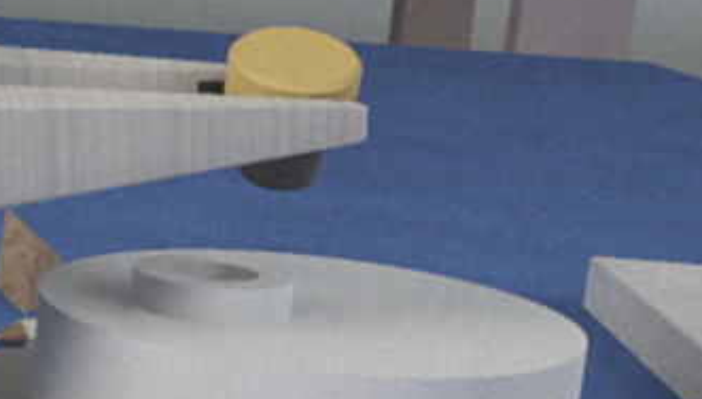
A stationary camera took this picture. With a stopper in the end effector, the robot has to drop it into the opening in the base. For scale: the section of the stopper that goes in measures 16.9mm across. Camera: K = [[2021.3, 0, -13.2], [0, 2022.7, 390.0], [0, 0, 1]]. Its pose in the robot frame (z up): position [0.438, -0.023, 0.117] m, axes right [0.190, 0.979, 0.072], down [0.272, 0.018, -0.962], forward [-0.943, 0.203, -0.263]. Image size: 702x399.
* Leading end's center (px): [276, 171]
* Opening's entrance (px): [213, 271]
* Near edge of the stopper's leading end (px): [274, 191]
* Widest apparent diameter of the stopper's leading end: 78 px
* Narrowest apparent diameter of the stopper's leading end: 39 px
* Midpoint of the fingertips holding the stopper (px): [344, 105]
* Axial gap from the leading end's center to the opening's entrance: 19.7 mm
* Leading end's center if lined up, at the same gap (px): [224, 167]
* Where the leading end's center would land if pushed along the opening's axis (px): [265, 275]

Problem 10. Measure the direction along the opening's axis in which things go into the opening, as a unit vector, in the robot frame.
[0.00, 0.00, -1.00]

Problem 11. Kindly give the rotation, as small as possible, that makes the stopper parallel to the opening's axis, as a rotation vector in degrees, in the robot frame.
[-5, -22, 0]

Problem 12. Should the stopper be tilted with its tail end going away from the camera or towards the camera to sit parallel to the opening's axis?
Away

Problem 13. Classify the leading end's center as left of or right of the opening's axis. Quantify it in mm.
Right, 9.7 mm

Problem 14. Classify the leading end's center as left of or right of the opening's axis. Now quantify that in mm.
Right, 9.7 mm

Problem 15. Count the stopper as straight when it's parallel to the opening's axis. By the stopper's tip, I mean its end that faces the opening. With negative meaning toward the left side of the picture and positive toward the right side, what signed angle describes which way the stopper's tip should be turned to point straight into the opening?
+3°

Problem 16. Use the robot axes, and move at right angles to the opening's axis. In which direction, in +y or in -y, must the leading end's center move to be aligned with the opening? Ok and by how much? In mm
-y, 9.5 mm

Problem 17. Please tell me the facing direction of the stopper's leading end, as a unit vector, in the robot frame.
[-0.37, 0.08, -0.93]
